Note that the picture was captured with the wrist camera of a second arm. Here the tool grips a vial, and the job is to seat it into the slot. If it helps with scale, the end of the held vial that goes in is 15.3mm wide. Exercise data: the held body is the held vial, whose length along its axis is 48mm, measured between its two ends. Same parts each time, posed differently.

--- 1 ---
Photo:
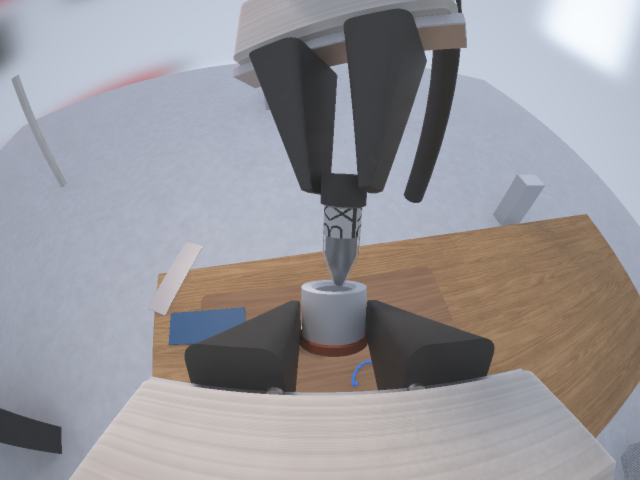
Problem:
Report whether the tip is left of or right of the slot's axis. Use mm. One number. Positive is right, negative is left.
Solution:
2.0

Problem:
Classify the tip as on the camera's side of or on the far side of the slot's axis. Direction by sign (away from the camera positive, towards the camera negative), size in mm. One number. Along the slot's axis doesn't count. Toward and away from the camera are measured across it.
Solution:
-1.7

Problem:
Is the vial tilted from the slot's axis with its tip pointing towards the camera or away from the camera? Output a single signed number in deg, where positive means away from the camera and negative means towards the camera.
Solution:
11
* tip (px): [338, 286]

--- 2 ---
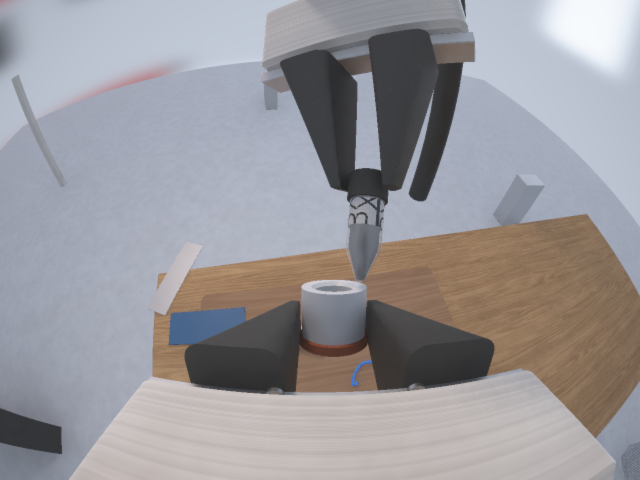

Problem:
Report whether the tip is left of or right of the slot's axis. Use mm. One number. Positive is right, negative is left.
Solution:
11.2

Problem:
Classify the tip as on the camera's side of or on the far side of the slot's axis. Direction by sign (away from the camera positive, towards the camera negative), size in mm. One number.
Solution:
-4.5

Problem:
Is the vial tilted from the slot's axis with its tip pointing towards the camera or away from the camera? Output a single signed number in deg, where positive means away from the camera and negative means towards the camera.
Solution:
-14
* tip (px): [359, 281]

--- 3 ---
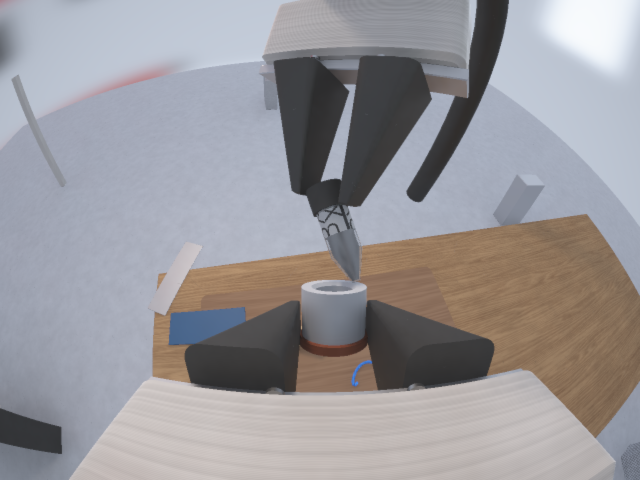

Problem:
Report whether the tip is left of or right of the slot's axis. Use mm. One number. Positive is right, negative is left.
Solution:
10.0

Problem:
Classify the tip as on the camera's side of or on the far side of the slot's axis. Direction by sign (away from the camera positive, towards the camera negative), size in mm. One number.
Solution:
6.4

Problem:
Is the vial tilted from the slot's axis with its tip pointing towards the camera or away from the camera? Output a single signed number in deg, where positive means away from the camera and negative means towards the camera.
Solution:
-10
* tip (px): [356, 281]

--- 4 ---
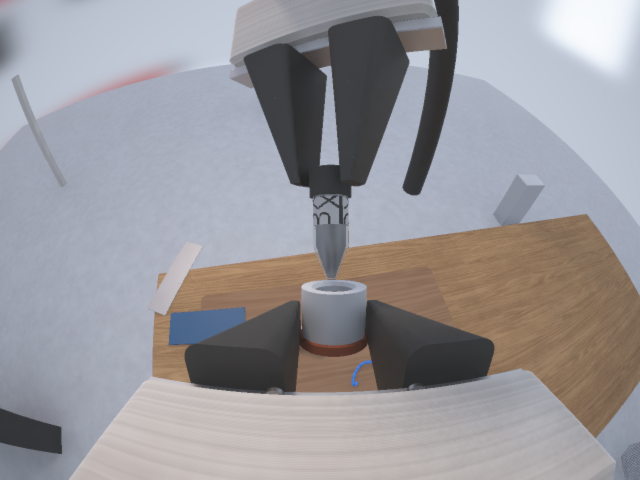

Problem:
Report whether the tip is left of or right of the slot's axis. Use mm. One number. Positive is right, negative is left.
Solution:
-1.2

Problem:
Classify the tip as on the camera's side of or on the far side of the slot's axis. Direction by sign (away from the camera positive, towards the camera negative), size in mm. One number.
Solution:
-2.6

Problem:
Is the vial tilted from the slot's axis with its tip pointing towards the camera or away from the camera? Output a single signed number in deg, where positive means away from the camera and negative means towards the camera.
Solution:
-5
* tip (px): [331, 279]

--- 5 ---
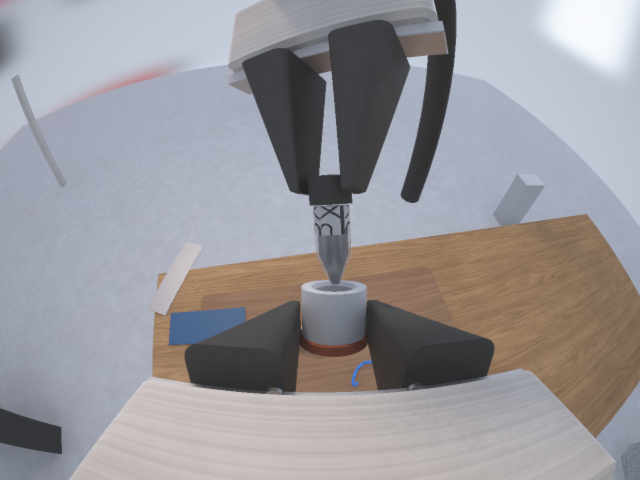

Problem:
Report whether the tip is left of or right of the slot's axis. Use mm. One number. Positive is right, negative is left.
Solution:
0.6

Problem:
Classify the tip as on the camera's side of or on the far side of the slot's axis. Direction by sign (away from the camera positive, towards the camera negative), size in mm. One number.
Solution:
1.7

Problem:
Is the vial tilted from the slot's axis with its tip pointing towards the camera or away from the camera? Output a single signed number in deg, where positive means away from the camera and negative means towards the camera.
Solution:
5
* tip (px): [335, 284]
